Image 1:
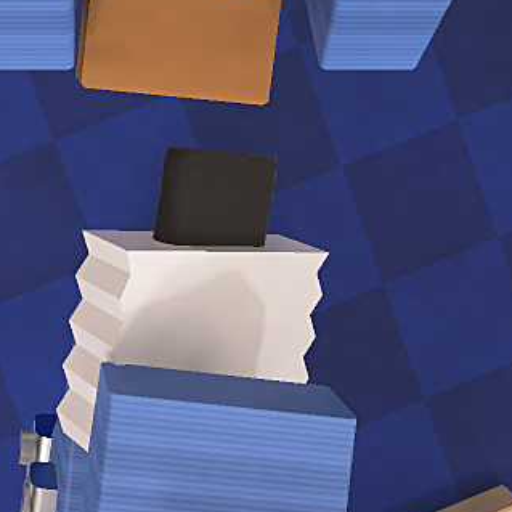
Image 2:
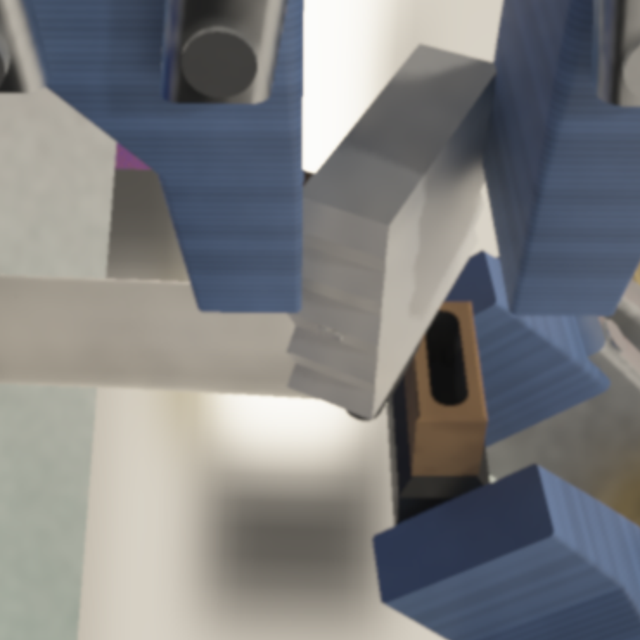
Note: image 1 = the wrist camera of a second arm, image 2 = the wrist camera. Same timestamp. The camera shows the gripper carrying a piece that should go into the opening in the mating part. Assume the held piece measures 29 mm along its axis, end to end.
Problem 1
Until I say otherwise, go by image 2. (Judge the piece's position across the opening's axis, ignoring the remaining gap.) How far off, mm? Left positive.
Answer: 6.1 mm
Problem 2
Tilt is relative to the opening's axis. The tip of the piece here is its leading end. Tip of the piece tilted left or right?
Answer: Left
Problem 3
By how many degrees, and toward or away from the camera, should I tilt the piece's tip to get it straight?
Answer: 3 degrees, away from the camera.
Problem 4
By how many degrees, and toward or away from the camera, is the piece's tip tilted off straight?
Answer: 3 degrees, toward the camera.
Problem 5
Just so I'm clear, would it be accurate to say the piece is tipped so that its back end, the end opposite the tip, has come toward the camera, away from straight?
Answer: No
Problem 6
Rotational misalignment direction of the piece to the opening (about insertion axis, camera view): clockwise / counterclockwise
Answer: clockwise
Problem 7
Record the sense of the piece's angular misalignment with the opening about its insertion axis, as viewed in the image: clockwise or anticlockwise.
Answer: clockwise
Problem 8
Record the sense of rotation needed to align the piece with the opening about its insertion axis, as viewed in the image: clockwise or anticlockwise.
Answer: anticlockwise
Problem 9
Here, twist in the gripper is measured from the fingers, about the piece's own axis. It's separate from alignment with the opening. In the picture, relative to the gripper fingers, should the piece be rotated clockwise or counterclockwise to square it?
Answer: It should be rotated counterclockwise.
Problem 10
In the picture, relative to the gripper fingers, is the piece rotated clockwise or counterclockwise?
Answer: It's rotated clockwise.
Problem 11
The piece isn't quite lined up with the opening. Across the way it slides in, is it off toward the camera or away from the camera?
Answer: toward
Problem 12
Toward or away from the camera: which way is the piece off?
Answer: Toward the camera
